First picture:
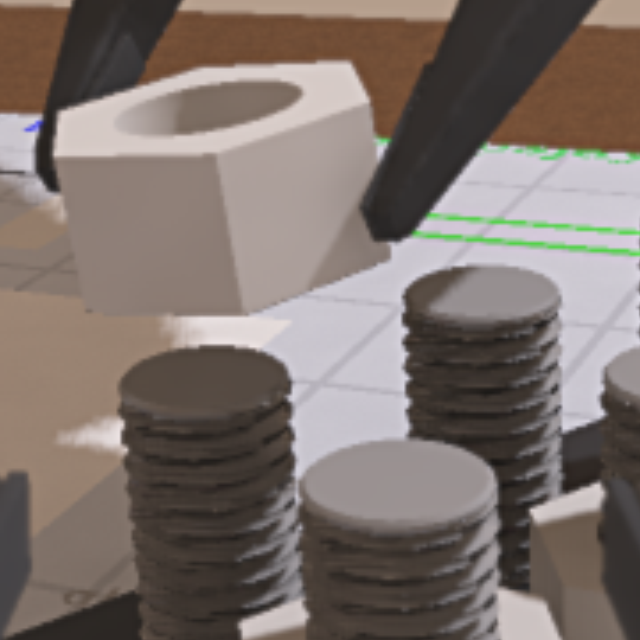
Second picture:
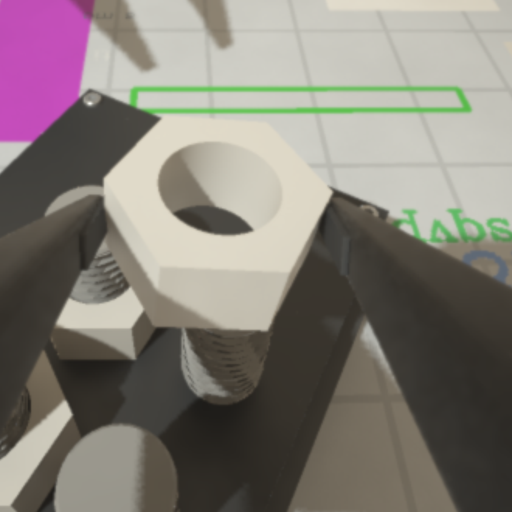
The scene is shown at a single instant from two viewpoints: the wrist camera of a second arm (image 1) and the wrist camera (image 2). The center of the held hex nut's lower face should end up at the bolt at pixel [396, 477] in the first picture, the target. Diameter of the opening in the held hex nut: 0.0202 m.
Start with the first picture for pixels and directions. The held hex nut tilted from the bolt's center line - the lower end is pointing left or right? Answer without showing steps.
right
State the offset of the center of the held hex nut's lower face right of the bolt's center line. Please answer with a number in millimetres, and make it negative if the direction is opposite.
-15.2
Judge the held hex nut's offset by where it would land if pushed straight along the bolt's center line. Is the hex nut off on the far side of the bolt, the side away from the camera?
Yes
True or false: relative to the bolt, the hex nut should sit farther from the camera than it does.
False
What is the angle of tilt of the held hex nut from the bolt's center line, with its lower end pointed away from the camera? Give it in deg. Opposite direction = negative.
0
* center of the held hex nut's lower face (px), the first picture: (234, 259)
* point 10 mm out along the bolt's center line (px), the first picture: (392, 382)
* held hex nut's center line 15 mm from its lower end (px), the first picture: (211, 125)
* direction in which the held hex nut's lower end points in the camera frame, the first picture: [0.16, 0.92, 0.37]
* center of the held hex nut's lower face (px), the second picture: (207, 248)
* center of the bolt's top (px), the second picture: (87, 218)
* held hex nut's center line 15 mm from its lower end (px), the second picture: (218, 193)
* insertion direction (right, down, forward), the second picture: [-0.02, 0.67, 0.74]
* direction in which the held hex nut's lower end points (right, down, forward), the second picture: [-0.11, 0.70, 0.71]
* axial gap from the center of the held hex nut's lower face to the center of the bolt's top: 14.2 mm
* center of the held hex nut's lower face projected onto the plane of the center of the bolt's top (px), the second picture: (205, 288)
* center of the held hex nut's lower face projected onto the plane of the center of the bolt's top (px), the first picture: (243, 381)
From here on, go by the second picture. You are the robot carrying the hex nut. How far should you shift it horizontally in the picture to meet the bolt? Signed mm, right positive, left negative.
-23.1 mm
